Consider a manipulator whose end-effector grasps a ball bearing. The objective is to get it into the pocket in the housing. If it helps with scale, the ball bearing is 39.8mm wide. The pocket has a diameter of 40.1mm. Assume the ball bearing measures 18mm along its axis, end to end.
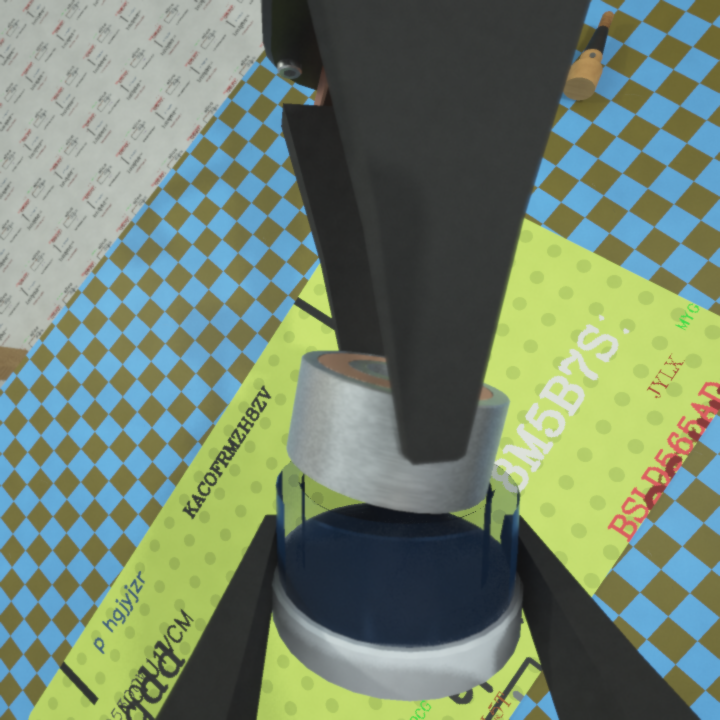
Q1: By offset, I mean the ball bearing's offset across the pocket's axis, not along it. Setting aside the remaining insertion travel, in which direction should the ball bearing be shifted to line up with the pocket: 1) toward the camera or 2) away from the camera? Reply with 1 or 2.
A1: 2
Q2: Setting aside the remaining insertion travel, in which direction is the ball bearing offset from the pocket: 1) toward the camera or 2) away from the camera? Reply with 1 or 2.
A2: 1
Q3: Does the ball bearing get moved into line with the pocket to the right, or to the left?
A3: right
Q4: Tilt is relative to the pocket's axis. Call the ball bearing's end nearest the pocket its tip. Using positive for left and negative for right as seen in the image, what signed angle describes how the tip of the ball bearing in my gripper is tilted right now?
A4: 11°
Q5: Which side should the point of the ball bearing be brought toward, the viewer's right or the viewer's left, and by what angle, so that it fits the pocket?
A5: The viewer's right, 11°
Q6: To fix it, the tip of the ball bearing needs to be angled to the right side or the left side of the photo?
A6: It needs to be angled to the right side.
